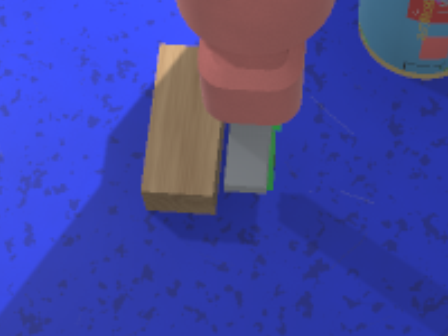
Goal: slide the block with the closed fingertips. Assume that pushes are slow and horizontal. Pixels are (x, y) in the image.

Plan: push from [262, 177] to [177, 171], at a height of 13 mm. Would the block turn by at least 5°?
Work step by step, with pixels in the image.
In the image, it goes mostly left.
The center of mass is at [187, 128].
The push's line passes below the center of mass.
Pushing left, below the center of mass, turns it clockwise.
Answer: Yes
